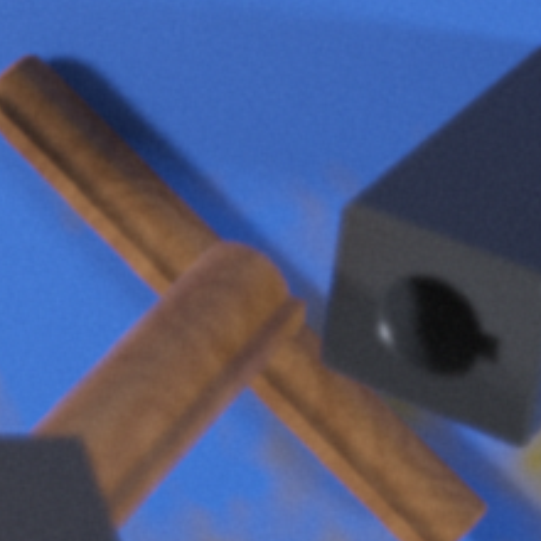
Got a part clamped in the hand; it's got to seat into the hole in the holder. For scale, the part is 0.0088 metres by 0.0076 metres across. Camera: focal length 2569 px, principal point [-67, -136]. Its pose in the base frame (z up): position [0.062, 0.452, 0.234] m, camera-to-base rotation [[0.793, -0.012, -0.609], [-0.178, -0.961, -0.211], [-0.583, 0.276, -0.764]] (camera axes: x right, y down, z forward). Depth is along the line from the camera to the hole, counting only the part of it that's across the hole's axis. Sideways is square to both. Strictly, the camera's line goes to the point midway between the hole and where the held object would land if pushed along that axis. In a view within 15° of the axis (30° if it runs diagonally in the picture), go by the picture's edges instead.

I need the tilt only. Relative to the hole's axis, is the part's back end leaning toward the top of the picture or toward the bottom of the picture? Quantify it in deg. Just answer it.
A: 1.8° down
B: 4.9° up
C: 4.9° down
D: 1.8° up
C
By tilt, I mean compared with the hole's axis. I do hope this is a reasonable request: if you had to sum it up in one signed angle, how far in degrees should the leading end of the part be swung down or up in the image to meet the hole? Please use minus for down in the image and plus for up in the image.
-4.9°
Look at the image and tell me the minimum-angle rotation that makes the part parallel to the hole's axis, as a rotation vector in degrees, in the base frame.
[-8, 1, 0]
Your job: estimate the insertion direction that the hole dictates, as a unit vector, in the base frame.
[0.00, 0.00, -1.00]
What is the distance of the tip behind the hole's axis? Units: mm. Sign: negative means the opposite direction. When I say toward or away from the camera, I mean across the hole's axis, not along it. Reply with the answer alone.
8.9
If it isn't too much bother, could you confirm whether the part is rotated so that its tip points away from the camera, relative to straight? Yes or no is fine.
No
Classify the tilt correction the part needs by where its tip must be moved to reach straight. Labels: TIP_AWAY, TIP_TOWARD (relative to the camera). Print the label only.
TIP_AWAY
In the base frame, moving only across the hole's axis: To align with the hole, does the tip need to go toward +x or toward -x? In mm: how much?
+x, 13.8 mm
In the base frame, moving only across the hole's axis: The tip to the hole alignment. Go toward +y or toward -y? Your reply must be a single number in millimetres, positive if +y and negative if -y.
-2.7
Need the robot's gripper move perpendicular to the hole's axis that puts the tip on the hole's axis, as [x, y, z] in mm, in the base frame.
[13.8, -2.7, 0.0]
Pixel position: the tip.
[247, 283]
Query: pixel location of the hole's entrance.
[431, 326]
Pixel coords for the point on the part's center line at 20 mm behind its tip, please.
[106, 433]
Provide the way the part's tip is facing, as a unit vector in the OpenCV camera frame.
[0.57, -0.40, 0.72]
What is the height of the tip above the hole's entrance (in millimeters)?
1.6 mm
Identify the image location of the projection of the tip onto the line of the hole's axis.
[421, 335]
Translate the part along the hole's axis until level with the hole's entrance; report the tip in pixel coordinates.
[258, 274]
